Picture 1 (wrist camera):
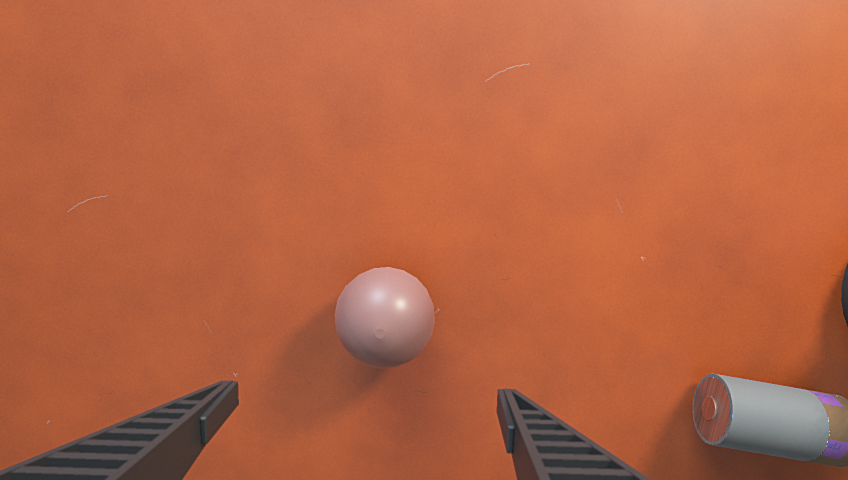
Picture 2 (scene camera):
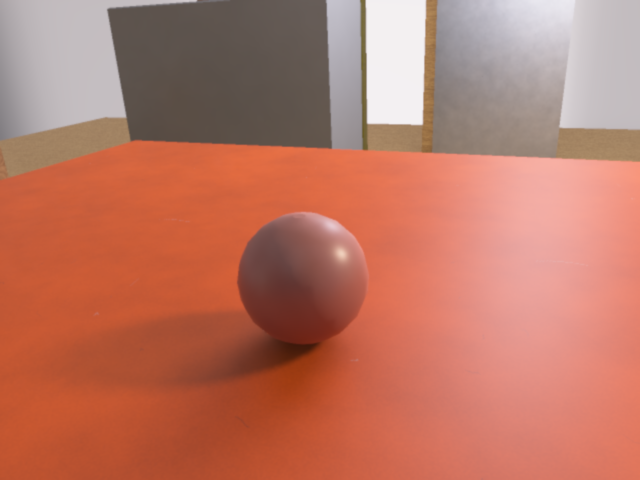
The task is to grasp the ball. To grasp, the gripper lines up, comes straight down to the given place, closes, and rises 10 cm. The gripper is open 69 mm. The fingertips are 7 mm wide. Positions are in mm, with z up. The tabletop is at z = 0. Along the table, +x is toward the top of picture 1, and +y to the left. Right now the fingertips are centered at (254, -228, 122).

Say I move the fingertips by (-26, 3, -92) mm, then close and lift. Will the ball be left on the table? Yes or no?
Yes

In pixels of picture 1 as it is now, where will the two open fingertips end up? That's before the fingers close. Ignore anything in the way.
(309, 357) and (463, 362)
